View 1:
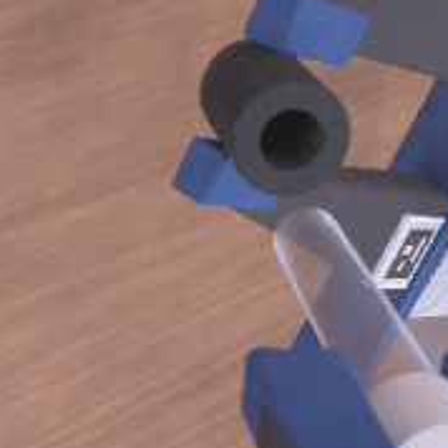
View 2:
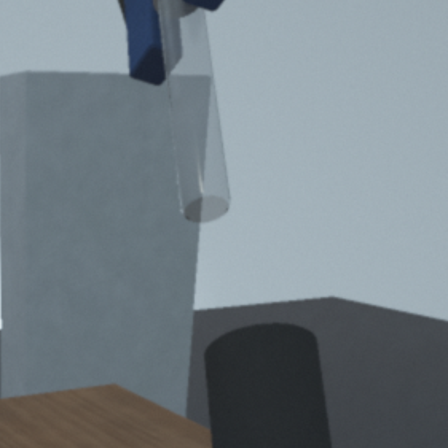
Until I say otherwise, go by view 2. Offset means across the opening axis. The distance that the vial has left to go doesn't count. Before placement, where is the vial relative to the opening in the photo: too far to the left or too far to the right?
It's too far to the left.
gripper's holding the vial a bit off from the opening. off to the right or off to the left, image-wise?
to the left
